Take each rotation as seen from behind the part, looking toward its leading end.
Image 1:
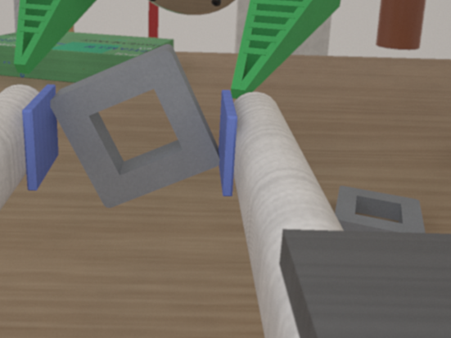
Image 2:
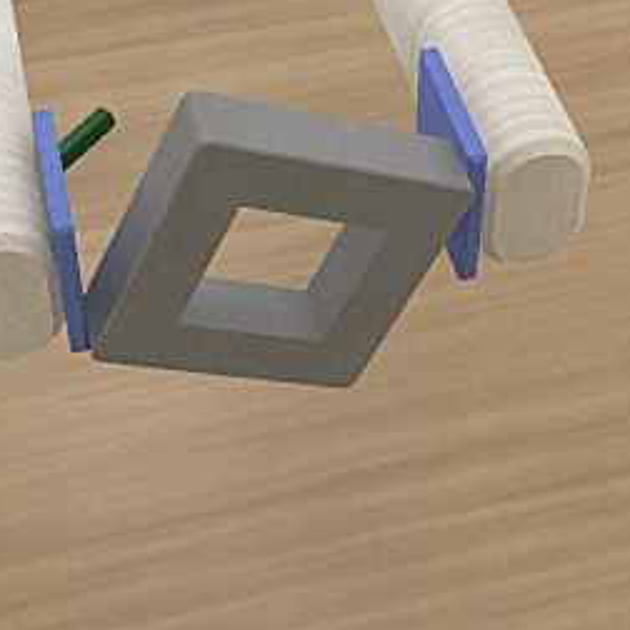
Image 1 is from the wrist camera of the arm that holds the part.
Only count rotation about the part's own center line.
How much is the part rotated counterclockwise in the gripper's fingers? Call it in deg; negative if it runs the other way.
25.3
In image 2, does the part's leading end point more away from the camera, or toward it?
toward
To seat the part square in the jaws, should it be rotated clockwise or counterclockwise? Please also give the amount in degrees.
25.3° clockwise
